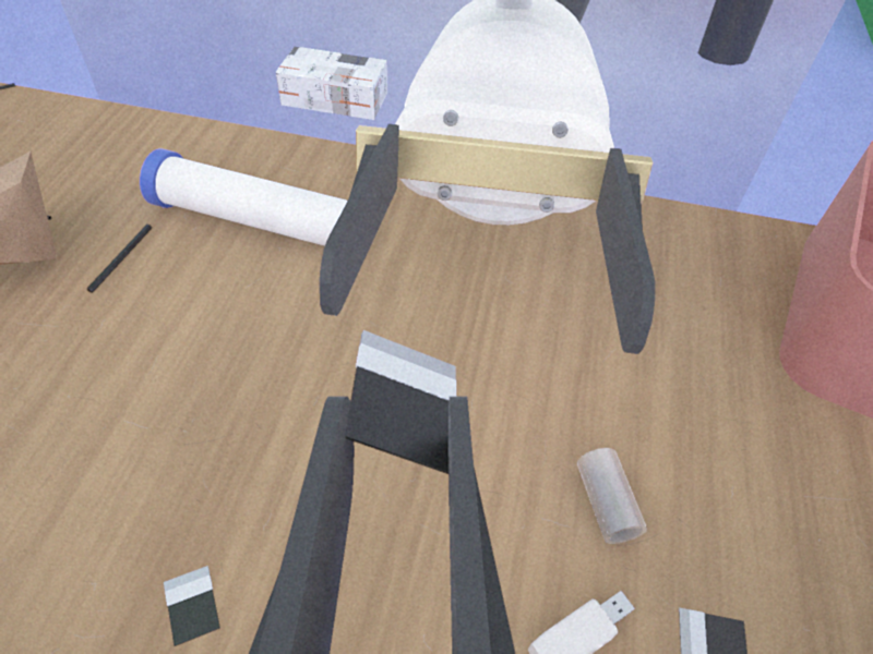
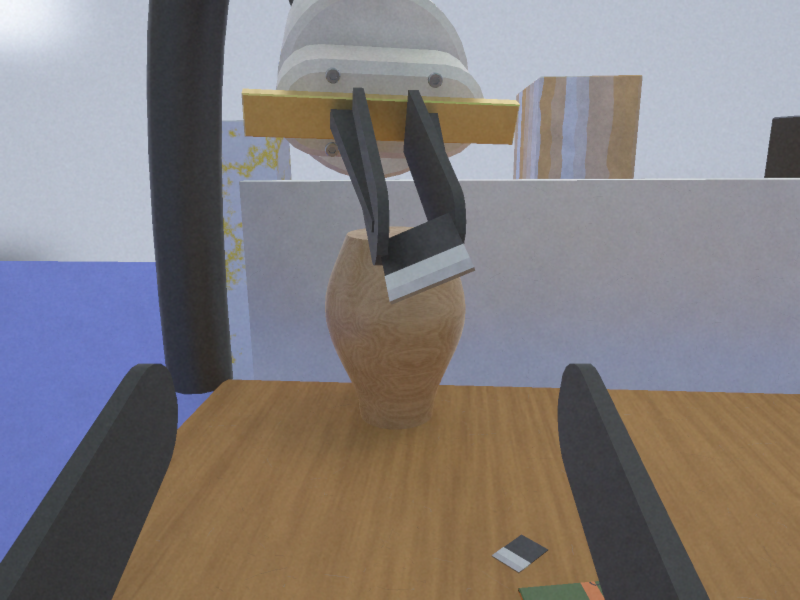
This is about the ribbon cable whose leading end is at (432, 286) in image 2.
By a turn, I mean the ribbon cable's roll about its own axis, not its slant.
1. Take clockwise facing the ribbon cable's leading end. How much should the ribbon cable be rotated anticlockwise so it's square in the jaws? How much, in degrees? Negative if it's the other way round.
-26.0
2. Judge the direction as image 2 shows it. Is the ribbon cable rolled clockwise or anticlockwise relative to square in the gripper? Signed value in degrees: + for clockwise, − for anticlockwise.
-26.0
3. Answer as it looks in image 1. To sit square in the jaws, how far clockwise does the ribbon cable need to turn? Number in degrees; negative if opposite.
-26.0
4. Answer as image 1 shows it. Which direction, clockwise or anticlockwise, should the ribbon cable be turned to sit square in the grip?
Anticlockwise
